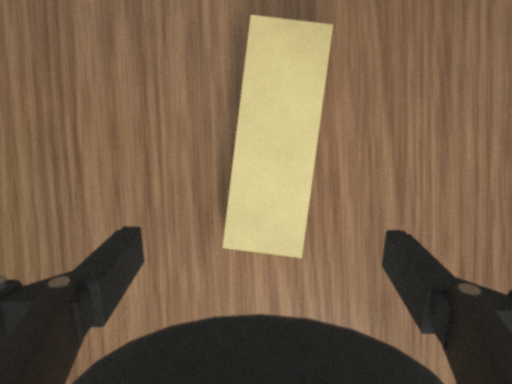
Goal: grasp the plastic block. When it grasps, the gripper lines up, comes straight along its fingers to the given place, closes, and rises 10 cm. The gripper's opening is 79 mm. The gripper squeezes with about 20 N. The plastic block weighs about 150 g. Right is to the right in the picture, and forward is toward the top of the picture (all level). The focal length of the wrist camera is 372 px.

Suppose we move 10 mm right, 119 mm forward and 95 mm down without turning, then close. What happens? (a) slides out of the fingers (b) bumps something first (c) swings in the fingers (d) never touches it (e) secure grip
d
